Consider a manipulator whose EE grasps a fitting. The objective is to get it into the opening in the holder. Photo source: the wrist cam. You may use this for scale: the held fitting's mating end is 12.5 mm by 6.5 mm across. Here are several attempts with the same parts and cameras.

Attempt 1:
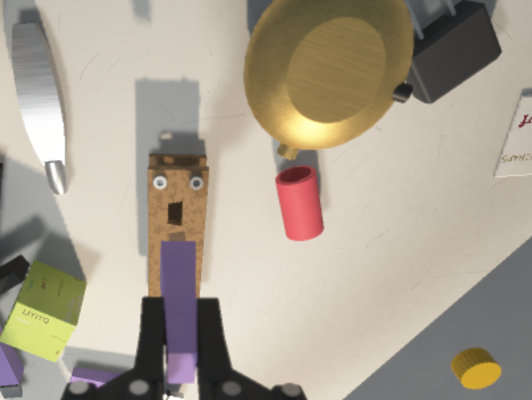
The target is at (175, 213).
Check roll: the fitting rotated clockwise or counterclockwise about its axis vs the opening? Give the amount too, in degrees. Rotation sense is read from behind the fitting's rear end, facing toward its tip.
0°
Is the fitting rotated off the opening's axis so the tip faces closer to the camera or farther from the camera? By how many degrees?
0°
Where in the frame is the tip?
(176, 243)

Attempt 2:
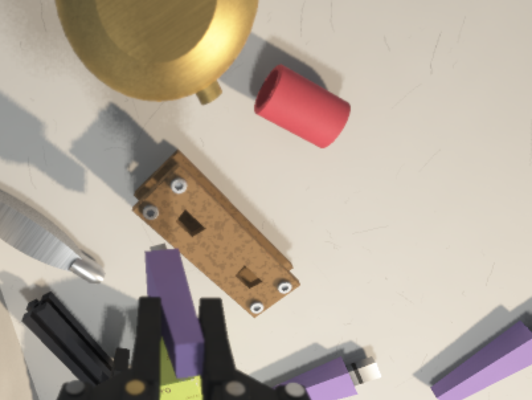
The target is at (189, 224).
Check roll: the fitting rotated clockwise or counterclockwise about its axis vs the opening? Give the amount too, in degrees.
Clockwise, 44°
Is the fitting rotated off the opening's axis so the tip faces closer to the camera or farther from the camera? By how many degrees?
Farther, 7°
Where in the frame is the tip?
(157, 256)

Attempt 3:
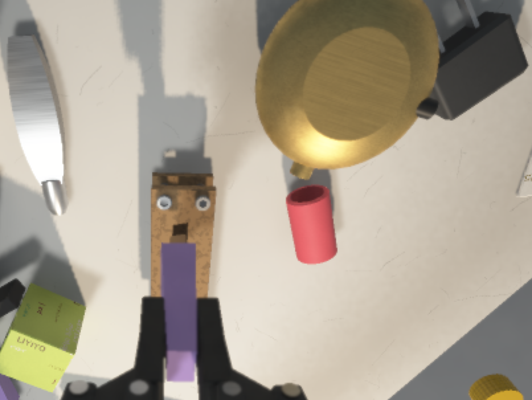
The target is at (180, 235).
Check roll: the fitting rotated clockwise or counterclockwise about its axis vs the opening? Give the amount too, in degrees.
0°
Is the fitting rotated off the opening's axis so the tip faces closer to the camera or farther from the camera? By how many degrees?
0°
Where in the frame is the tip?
(177, 246)

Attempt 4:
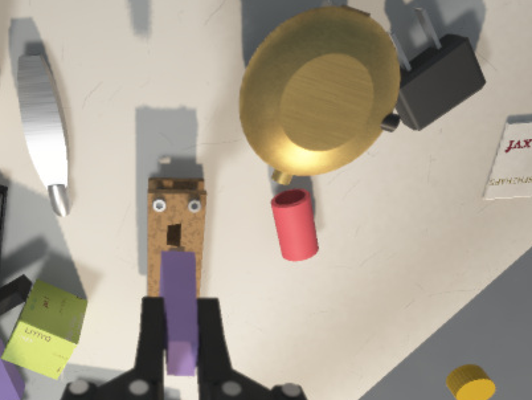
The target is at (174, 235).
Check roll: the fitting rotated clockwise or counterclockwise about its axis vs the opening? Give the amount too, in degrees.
Clockwise, 2°
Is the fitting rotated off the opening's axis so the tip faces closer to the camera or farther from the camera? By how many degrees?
Farther, 7°
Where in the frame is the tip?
(175, 259)

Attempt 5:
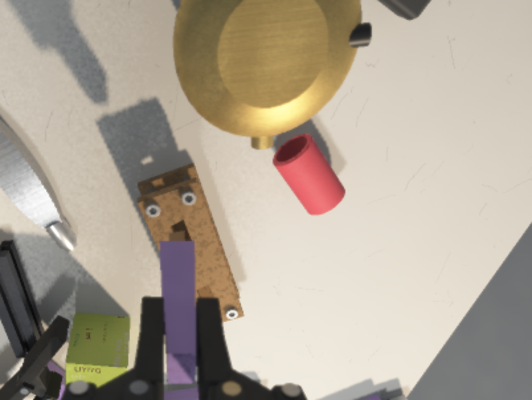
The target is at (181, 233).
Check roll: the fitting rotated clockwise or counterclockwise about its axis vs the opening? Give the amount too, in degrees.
Clockwise, 19°
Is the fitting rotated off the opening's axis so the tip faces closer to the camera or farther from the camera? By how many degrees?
Farther, 3°
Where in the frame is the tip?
(176, 243)

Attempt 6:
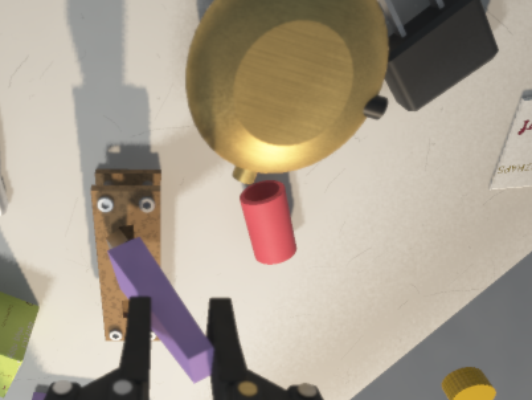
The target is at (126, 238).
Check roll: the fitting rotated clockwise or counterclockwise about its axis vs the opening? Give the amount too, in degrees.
Counterclockwise, 12°
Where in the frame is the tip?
(115, 243)

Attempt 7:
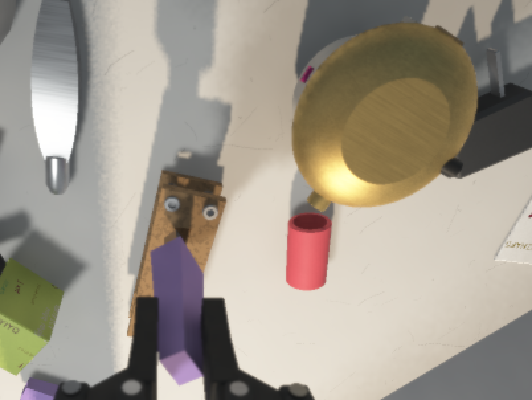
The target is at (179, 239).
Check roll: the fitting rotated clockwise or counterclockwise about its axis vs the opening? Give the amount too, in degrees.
Counterclockwise, 43°
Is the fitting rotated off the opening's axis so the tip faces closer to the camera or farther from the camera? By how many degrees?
0°
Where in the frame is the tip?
(176, 243)

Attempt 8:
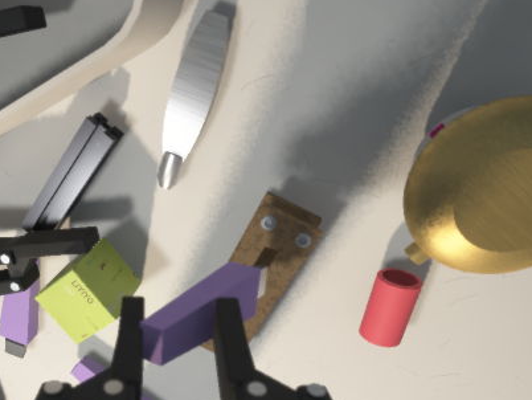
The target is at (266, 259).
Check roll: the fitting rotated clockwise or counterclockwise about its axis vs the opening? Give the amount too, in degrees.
Counterclockwise, 23°
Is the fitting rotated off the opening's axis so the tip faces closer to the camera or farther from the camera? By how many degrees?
Farther, 6°
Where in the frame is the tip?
(259, 278)
